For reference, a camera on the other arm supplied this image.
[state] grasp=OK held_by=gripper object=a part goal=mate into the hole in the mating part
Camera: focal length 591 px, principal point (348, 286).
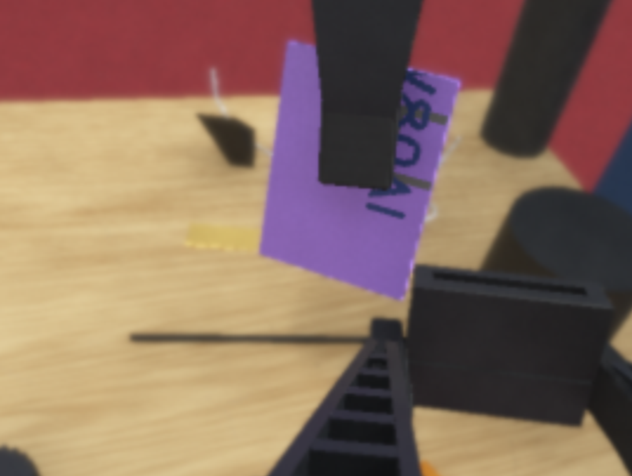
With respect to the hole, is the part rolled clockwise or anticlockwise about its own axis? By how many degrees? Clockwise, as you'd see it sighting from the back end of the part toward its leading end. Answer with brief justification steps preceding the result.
Across its leading end, its midline runs from (261, 252) to (402, 299)
Matched to the hole, that would run from (255, 258) to (405, 292)
So it's rolled about 12° clockwise
=> 12 degrees clockwise
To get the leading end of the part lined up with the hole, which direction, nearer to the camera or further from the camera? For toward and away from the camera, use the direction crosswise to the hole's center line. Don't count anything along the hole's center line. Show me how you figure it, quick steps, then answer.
Leading end at (330, 275), hole at (509, 283)
Gap along the axis ≈ 1.6 mm
Pushed straight in, it lands at (329, 284)
Its miss has a component of 24.0 px nearer to the camera
Scale that way ≈ 2.47 px/mm
Offset = 24.0 / 2.47 = 9.7 mm
=> Further
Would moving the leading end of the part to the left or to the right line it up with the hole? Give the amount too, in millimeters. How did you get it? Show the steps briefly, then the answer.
Leading end at (330, 275), hole at (509, 283)
Gap along the axis ≈ 1.6 mm
Pushed straight in, it lands at (329, 284)
Its miss has a component of 177.7 px to the left
Scale that way ≈ 6.24 px/mm
Offset = 177.7 / 6.24 = 28.5 mm
=> 28.5 mm right
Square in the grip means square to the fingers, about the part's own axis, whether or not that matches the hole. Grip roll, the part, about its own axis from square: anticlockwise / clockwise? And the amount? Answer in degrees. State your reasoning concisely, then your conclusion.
Across its leading end, its midline runs from (261, 252) to (402, 299)
Square in the fingers, that would run from (255, 258) to (405, 292)
So it's rolled about 12° clockwise
=> 12 degrees clockwise
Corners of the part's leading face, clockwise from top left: (258, 254), (264, 250), (404, 296), (401, 301)
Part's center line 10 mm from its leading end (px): (341, 215)
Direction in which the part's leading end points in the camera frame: [-0.19, 0.89, 0.42]
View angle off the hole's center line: 68 degrees
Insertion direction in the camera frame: [-0.07, 0.91, 0.41]
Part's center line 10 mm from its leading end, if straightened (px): (333, 213)
